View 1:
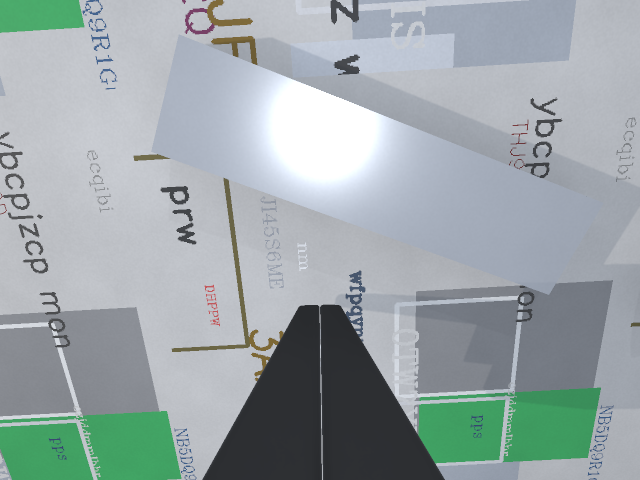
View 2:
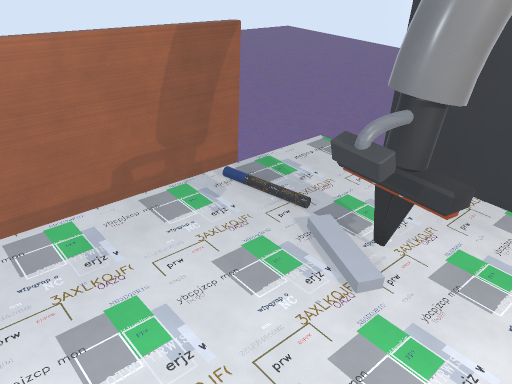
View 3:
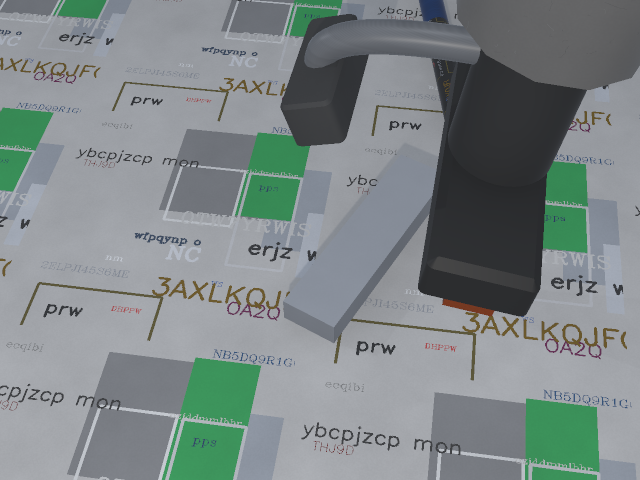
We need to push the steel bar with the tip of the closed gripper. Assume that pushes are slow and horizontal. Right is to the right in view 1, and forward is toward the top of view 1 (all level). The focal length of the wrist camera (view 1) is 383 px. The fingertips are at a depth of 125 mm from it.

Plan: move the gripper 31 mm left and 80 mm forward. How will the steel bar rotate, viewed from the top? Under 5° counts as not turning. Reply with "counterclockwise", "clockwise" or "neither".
clockwise

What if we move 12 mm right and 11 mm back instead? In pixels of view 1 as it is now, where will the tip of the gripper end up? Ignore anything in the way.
(355, 340)

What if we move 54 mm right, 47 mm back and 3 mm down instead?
(466, 419)

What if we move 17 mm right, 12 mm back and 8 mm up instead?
(372, 357)
